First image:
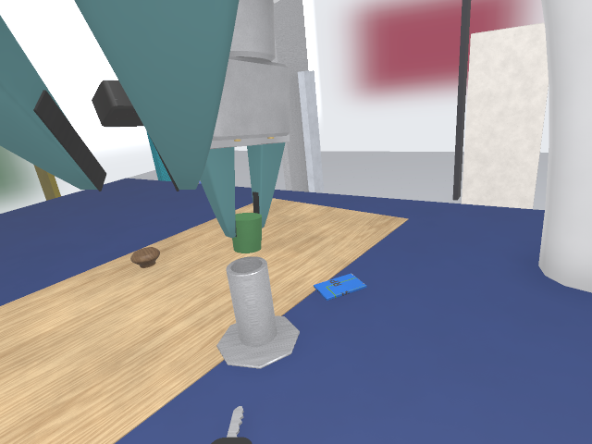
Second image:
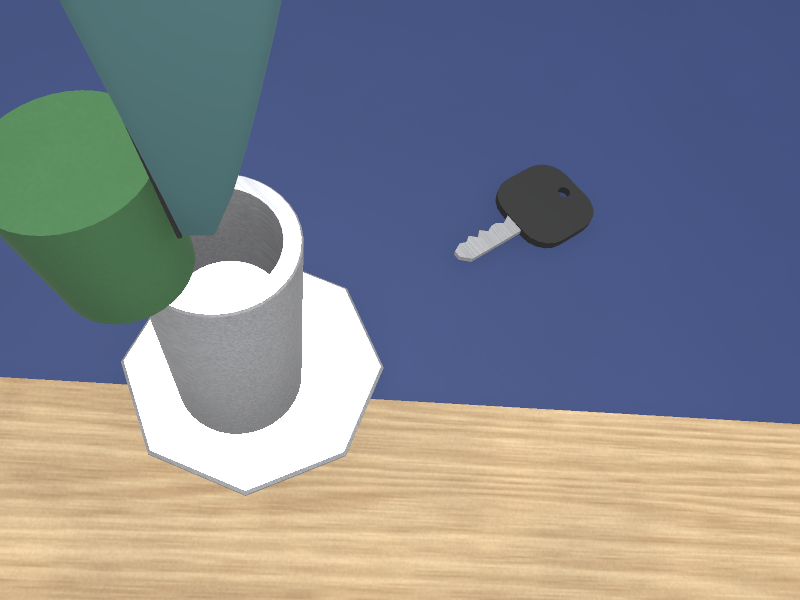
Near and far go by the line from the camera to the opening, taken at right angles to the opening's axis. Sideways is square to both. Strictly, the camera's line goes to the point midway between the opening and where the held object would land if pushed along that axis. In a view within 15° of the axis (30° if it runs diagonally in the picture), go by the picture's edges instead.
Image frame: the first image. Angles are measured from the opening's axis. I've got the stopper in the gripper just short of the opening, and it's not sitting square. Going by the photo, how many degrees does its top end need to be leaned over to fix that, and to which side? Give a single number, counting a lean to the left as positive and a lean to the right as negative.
6°

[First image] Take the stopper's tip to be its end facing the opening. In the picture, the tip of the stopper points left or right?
left

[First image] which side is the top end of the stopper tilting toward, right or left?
right

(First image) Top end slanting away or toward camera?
away

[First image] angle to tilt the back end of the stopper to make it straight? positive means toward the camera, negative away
+4°

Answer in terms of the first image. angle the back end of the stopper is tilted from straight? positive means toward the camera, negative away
-4°

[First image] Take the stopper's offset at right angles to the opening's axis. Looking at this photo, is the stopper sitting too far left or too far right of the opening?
It's sitting too far right.

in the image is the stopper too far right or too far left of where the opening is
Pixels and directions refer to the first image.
too far right

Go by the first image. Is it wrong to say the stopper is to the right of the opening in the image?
No

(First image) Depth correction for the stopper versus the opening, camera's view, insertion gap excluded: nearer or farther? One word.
nearer

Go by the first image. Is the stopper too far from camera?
Yes
